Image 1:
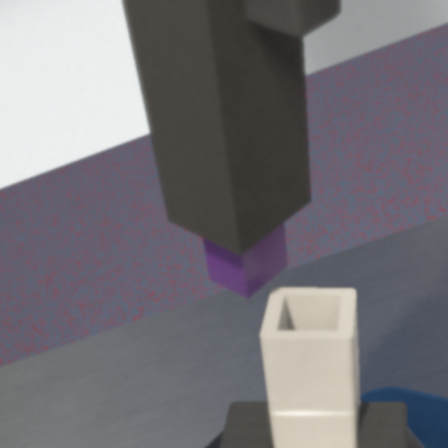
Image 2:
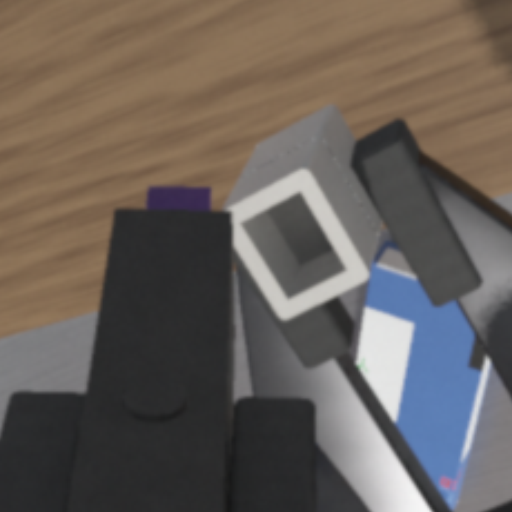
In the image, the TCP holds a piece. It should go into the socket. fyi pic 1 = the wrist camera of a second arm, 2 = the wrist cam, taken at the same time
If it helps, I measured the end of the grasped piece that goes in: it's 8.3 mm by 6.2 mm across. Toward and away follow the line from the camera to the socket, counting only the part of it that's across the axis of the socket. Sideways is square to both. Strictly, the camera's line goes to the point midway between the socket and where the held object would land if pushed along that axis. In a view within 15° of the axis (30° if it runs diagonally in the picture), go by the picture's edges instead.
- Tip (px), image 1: (249, 274)
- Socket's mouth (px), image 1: (310, 312)
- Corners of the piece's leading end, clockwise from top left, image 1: (212, 281), (251, 251), (286, 267), (248, 299)
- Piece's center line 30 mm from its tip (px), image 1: (219, 39)
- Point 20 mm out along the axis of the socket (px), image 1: (297, 149)
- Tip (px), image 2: (181, 221)
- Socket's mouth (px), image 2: (294, 246)
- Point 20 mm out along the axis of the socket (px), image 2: (262, 326)
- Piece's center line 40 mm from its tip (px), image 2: (160, 475)
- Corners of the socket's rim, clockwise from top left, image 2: (239, 223), (300, 190), (347, 270), (287, 300)
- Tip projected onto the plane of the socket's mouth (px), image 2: (184, 217)
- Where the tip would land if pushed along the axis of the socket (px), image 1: (250, 283)
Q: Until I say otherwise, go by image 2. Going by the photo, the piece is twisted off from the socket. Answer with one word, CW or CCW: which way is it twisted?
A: CW
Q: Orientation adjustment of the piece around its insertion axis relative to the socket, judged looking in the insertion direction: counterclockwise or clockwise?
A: counterclockwise
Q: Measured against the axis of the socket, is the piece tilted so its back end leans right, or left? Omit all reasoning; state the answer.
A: Right
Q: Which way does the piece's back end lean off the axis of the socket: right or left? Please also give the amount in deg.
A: Right, 12°
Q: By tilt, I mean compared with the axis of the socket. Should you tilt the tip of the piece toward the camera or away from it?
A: away
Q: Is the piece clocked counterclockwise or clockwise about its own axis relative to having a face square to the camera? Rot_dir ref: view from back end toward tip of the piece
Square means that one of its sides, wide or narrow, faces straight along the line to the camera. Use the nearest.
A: Counterclockwise
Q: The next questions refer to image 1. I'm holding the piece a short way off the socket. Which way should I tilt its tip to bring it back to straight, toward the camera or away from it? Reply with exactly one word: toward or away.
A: toward
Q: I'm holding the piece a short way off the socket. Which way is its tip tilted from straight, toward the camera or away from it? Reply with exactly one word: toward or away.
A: away
